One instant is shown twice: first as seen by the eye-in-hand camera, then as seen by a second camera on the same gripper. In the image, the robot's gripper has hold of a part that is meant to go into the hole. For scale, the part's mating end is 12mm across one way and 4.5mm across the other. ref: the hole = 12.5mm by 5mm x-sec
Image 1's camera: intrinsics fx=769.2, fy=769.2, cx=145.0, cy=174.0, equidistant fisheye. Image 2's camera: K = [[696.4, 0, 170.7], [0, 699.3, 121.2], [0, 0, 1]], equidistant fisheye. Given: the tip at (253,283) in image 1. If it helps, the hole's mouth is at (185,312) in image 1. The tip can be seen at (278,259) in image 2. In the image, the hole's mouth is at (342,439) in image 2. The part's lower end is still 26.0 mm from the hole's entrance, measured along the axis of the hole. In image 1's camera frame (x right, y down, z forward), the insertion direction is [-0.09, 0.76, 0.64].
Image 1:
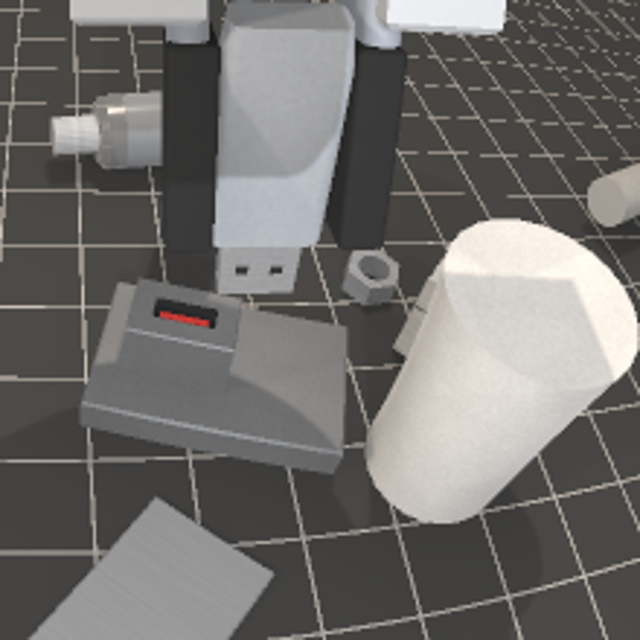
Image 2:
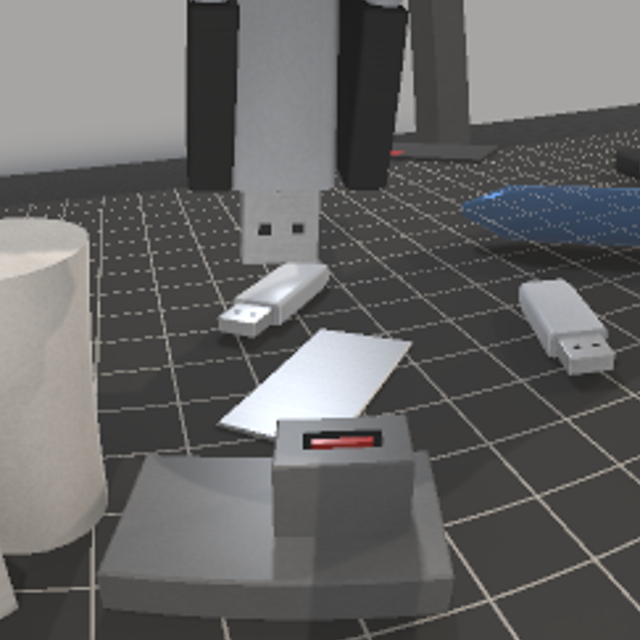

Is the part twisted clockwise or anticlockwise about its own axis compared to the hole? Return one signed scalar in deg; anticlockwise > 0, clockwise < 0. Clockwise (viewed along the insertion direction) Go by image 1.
11
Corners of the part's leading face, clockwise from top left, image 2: (239,256), (311,254), (317,263), (242,264)
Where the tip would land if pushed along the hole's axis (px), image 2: (284,399)
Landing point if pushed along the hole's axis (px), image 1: (226,376)
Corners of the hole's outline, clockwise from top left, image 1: (156,297), (218,309), (215,329), (151,316)
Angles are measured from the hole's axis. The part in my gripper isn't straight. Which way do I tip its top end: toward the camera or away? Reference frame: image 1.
Away from the camera.
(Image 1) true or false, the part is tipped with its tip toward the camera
false
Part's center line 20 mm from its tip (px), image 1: (267,191)
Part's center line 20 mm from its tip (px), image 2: (281,135)
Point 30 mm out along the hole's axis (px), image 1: (208,199)
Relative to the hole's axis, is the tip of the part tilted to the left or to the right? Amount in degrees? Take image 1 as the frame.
5 degrees right
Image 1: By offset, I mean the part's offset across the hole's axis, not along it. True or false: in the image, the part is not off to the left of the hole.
True
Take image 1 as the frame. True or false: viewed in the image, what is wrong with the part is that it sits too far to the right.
True
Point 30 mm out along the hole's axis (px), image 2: (341,260)
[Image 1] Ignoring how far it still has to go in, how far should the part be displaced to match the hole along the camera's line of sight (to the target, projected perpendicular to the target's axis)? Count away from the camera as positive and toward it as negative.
+12.7 mm
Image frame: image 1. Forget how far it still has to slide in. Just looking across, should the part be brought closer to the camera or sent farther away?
farther away
